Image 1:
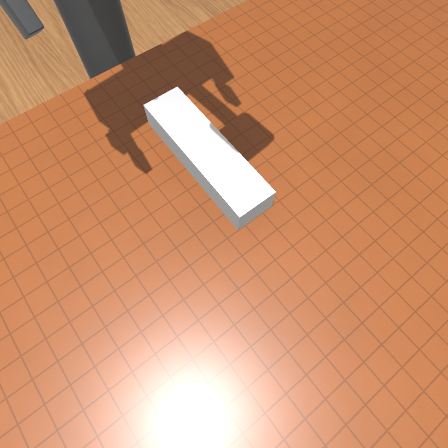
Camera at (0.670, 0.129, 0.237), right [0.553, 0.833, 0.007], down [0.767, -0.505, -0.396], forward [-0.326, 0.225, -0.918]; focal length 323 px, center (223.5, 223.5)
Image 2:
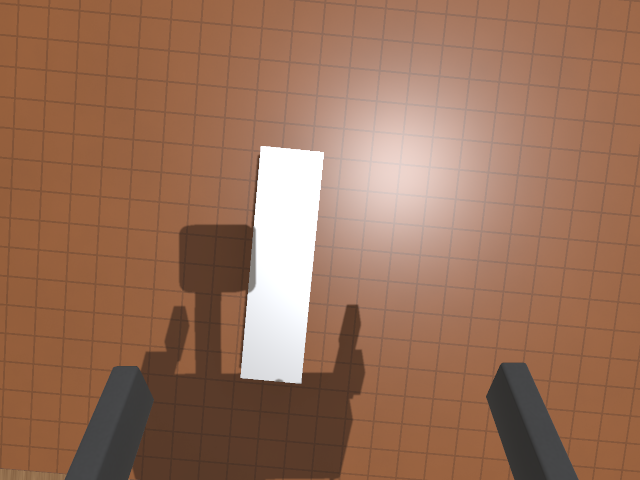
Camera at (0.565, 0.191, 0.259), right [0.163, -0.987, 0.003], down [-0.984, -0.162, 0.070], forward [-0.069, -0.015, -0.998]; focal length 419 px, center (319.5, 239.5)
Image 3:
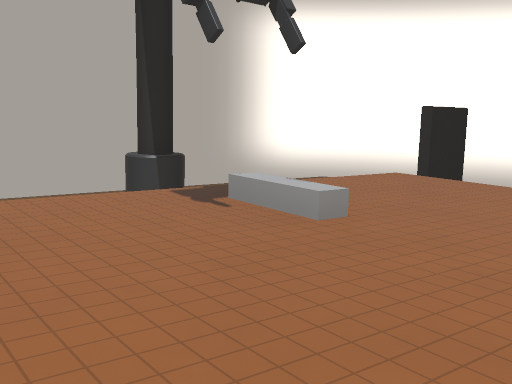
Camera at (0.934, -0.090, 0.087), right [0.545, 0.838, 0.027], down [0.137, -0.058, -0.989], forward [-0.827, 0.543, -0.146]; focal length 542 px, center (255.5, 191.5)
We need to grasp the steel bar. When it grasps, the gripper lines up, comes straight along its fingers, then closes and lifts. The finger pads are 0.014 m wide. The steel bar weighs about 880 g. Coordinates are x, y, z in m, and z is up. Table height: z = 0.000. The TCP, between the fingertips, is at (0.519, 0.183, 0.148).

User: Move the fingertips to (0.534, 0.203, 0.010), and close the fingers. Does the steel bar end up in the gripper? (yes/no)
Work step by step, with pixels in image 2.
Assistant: Open fingertips: (210, 259) and (368, 257)
Their height above the table: 0.010 m
Way in: clear.
The fingers overlap it by 0.023 m from their tips.
Width at the pads: 0.036 m
Once gripped, the pads press on it head-on.
Weight: about 880 g
Center of mass: (283, 264)
The pads can hold that.
Answer: yes

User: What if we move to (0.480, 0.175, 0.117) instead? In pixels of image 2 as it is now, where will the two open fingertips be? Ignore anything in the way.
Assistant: (191, 456) and (457, 454)

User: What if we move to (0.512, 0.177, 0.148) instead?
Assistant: (165, 410) and (508, 406)

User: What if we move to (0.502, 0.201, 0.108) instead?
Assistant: (137, 375) and (392, 373)

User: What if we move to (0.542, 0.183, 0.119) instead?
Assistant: (191, 282) and (470, 279)
